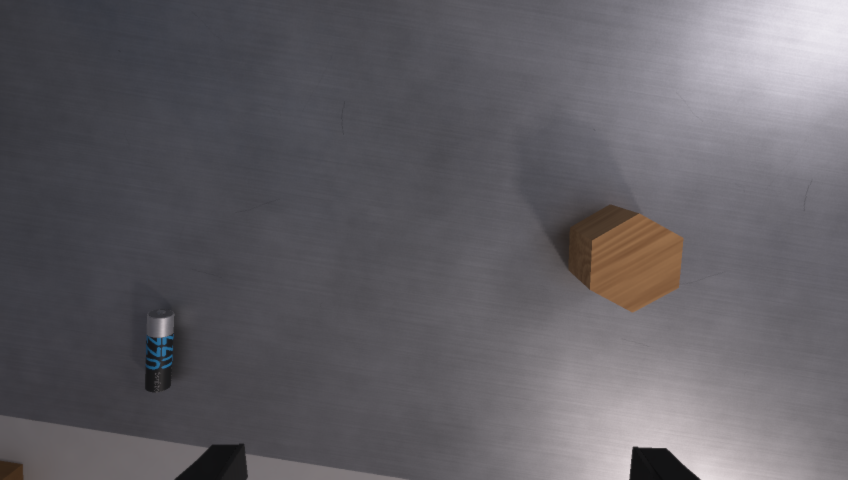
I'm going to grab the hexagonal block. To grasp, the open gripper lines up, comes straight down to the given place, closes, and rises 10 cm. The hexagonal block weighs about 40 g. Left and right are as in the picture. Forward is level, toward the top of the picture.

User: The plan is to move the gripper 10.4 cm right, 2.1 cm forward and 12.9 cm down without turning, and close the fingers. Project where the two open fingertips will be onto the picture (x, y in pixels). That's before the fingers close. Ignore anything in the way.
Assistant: (537, 259) and (723, 258)

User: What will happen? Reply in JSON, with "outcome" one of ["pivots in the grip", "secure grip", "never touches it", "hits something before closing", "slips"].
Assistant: {"outcome": "secure grip"}

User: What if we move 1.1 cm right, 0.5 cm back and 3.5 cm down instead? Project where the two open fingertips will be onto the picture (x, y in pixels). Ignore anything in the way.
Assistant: (325, 401) and (616, 403)
